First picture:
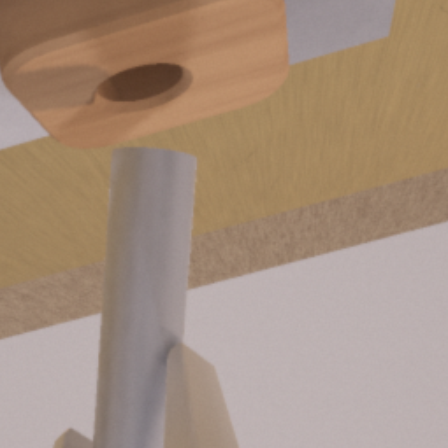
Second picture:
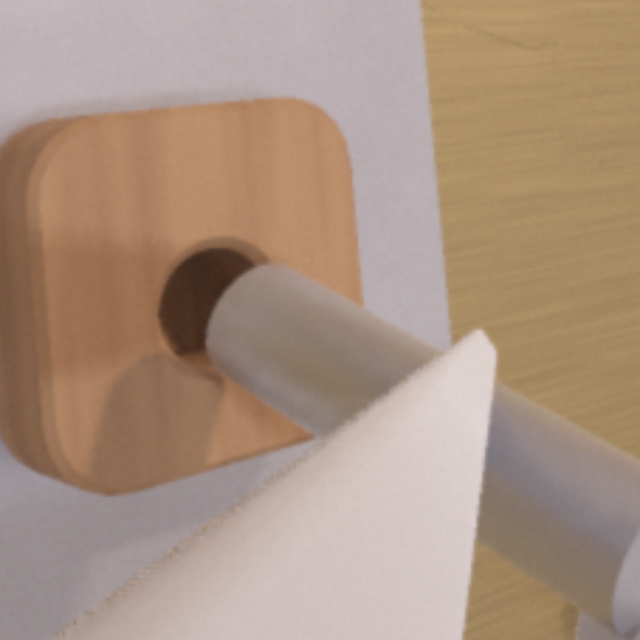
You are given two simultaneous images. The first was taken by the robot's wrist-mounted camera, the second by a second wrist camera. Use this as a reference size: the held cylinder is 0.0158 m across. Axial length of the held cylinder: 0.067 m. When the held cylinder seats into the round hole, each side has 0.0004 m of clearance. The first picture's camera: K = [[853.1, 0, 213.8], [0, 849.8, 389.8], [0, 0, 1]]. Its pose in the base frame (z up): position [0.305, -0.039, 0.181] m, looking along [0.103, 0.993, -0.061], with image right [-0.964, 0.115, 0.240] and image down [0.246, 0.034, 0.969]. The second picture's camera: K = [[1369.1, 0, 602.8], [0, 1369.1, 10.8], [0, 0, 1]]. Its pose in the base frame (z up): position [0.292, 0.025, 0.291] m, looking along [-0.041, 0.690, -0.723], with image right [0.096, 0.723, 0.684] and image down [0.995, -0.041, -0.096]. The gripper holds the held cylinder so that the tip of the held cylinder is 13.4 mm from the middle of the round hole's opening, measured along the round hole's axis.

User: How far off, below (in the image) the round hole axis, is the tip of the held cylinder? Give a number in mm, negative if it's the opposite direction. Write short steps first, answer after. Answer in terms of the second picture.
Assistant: Leading end at (258, 321), round hole at (219, 308)
Gap along the axis ≈ 13.4 mm
Pushed straight in, it lands at (209, 314)
Its miss has a component of 8.0 px toward the bottom of the picture
Scale that way ≈ 7.48 px/mm
Offset = 8.0 / 7.48 = 1.1 mm
So: 1.1
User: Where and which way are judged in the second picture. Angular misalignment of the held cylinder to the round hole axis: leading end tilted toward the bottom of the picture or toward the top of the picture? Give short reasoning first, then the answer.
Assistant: Leading end at (258, 321)
50 mm back along its center line: (539, 491)
If it were straight, that would be at (499, 353)
The difference has a component of 135.4 px toward the bottom of the picture
At about 9.82 px/mm, that's 135.4 / 9.82 = 13.8 mm
Its back end leans asin(13.8 / 50) = 16° that way, so its leading end points toward the top of the picture
So: Up
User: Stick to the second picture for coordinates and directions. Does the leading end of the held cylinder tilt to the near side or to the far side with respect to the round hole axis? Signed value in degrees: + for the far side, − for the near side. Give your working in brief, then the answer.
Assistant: Leading end at (258, 321)
50 mm back along its center line: (539, 491)
If it were straight, that would be at (499, 353)
The difference has a component of 78.7 px to the far side
At about 7.14 px/mm, that's 78.7 / 7.14 = 11.0 mm
Its back end leans asin(11.0 / 50) = 13° that way, so its leading end points to the near side
So: -13
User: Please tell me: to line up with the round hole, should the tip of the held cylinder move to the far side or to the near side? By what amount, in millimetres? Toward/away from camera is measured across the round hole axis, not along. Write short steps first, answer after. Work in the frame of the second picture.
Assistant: The second picture: leading end at (258, 321), round hole at (219, 308)
The first picture: leading end at (154, 155), round hole at (142, 89)
Let g be the gap along the axis, d the offset away from the second picture's camera, and s the offset downward in the second picture
s ≈ 1.1 mm
In the second picture it looks 5.1 mm out along the axis: 0.47 g + 0.88 d = 5.1
In the first picture it looks 11.7 mm out along the axis: 0.92 g + 0.39 d - 0.08 s = 11.7
Solving: g = 13.4 mm, d = -1.4 mm
So: 1.4 mm to the far side
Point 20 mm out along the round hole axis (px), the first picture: (167, 190)
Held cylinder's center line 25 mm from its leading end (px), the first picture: (145, 290)
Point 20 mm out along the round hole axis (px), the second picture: (295, 317)
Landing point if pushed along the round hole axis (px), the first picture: (137, 86)
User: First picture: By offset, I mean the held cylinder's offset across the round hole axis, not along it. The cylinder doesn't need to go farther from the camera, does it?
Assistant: Yes, it does.
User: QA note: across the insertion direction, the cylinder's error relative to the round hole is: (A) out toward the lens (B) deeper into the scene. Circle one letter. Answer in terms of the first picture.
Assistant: A
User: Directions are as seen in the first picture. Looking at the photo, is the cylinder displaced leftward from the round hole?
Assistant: Yes
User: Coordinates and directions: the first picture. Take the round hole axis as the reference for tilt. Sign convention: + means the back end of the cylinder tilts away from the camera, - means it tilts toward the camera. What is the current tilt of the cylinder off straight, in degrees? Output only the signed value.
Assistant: +10
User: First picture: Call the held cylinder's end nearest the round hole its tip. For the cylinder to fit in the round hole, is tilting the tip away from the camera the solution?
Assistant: Yes
